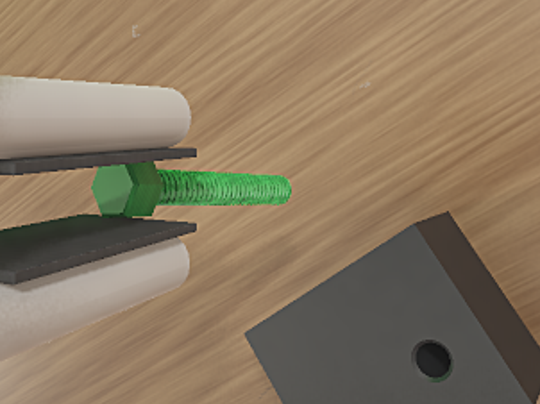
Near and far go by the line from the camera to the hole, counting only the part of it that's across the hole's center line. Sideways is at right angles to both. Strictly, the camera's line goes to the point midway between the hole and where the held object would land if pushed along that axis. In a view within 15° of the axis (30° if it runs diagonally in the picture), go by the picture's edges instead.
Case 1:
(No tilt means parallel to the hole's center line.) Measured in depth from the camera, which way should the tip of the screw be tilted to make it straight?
Away from the camera

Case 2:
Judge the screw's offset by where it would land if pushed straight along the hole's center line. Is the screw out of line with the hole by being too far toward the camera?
No

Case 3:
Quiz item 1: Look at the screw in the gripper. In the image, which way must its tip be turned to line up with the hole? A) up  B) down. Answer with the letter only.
A

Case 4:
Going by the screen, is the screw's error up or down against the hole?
The error is up on the screen.
